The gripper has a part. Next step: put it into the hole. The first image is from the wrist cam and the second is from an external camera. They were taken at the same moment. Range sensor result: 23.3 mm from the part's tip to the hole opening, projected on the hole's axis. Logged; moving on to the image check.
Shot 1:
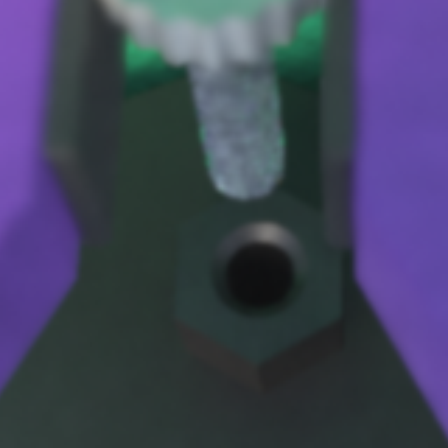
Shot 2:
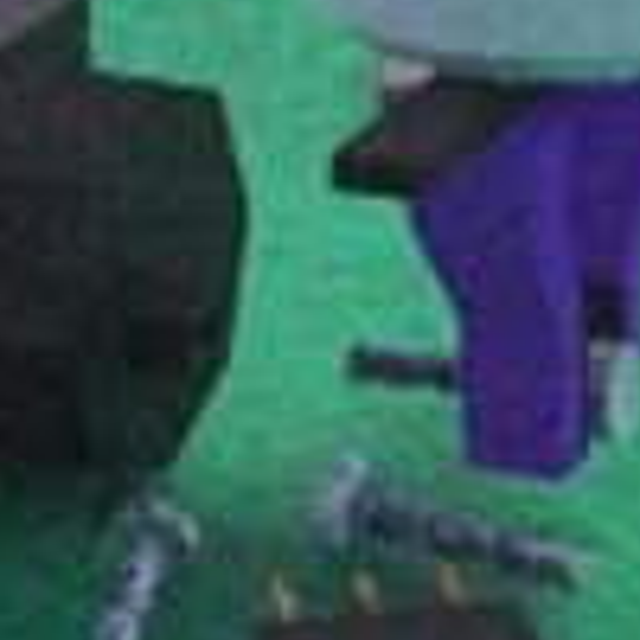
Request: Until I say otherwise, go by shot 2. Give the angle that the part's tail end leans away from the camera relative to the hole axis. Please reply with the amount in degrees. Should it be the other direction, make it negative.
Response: -1.4
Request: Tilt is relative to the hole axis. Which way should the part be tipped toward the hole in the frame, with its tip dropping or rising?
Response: rising
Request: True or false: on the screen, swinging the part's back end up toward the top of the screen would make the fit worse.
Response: True
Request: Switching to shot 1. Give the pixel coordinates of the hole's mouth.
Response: [259, 270]
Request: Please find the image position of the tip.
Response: [246, 164]
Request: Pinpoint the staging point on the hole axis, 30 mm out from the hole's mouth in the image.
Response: [237, 144]
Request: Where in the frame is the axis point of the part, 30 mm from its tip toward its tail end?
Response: [222, 7]
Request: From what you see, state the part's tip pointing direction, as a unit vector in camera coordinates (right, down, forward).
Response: [-0.01, 0.46, 0.89]
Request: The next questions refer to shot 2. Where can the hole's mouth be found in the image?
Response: [212, 332]
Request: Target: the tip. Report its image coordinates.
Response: [353, 362]
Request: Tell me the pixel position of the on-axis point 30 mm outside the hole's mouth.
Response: [395, 361]
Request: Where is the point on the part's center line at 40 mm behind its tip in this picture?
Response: [605, 392]
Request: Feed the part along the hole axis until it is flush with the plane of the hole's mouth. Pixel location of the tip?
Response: [211, 339]
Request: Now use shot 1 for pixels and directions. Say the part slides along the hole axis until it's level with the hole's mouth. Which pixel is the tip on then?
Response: [262, 258]
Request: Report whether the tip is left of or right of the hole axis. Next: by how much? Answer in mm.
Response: right, 0.5 mm
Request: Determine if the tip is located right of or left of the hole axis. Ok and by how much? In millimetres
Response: right, 0.5 mm
